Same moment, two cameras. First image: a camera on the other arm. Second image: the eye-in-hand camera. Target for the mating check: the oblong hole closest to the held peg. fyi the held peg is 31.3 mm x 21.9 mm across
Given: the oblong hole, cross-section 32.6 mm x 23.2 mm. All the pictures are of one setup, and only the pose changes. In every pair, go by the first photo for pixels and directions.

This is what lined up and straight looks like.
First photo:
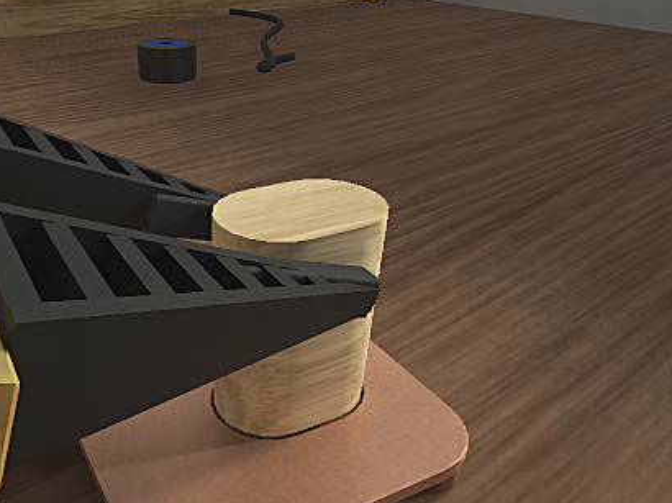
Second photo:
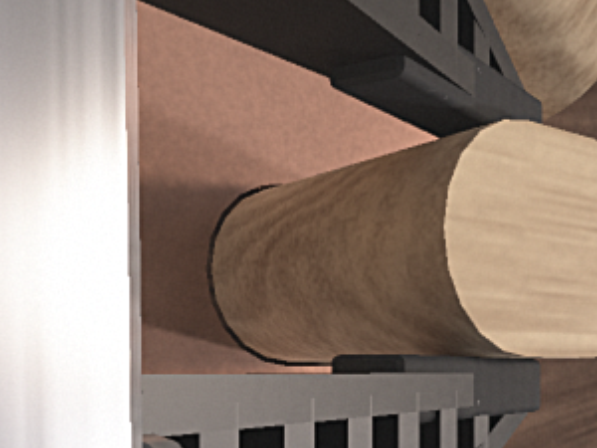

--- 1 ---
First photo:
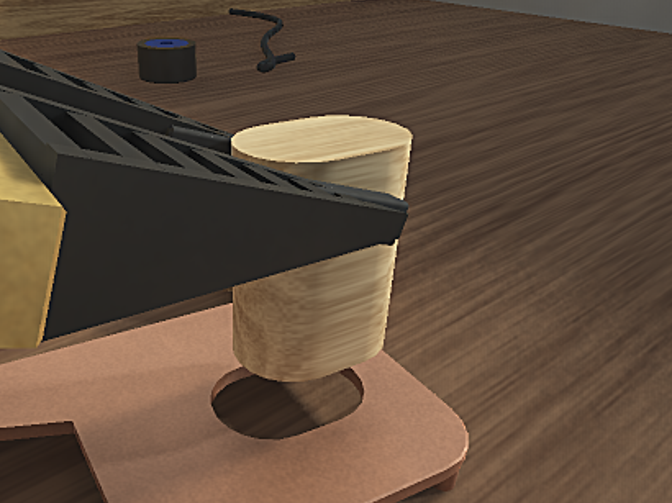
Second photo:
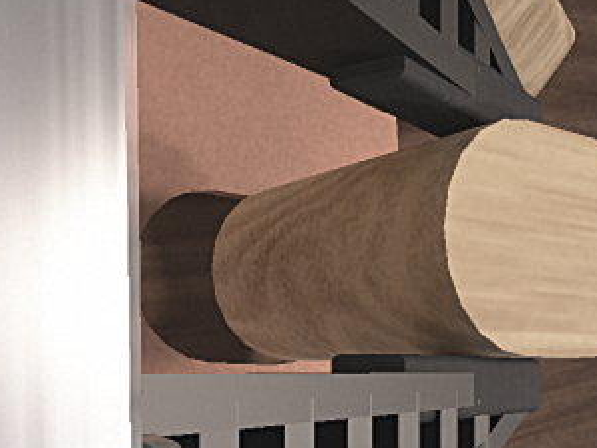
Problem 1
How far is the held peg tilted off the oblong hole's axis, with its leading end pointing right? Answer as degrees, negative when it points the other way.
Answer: +1
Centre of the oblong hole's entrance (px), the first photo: (287, 391)
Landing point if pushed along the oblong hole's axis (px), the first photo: (304, 385)

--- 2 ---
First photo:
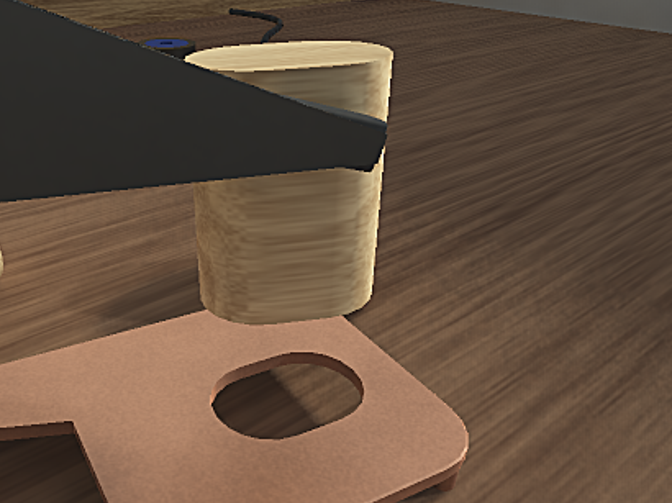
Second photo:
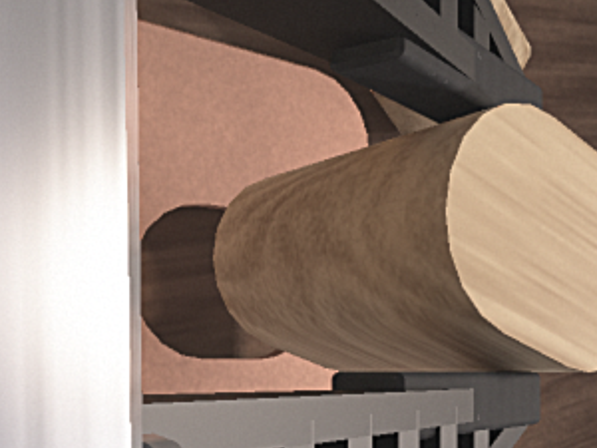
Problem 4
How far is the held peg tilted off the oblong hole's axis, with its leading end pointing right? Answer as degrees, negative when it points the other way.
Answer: +3
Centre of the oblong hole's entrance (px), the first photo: (287, 391)
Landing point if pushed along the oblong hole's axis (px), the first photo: (279, 394)

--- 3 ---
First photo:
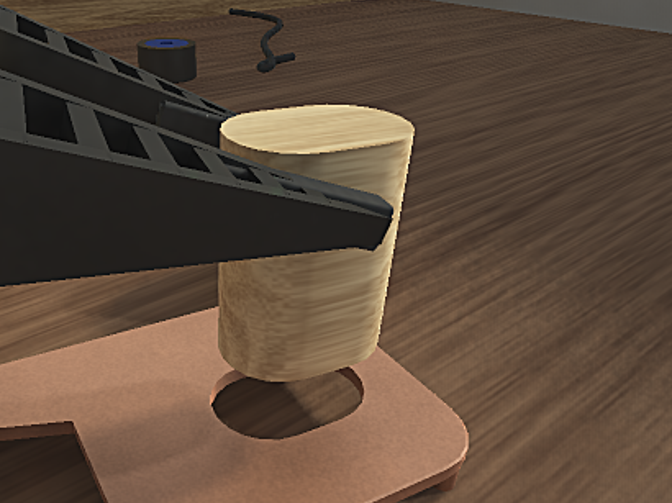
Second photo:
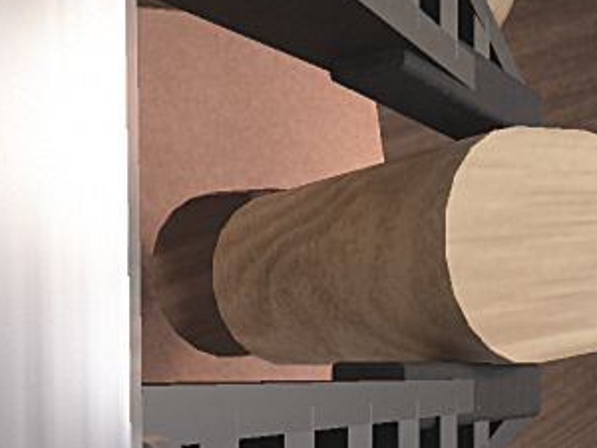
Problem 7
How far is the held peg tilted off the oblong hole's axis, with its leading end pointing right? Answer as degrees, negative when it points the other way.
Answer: -1
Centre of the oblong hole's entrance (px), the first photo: (287, 391)
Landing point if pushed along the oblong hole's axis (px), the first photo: (293, 397)

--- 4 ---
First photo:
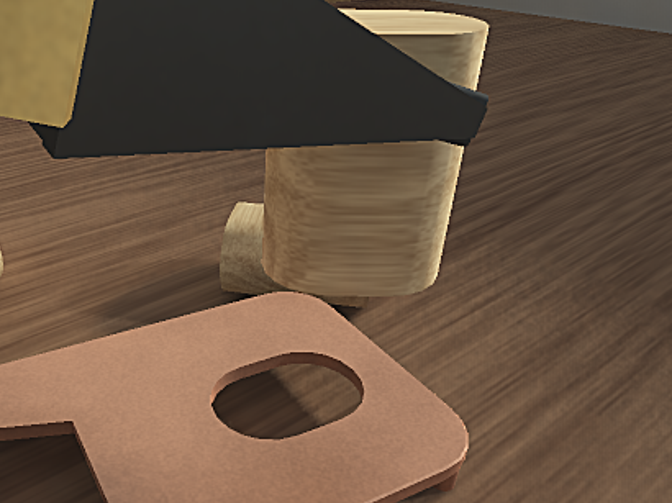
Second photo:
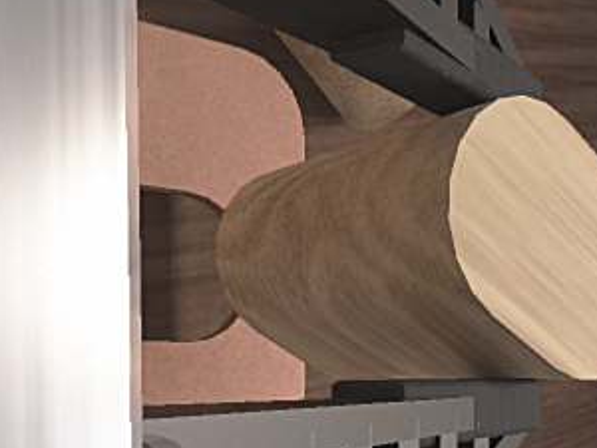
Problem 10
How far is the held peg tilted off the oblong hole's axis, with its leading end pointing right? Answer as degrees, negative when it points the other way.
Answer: 0
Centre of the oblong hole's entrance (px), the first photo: (287, 391)
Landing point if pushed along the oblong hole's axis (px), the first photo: (333, 390)
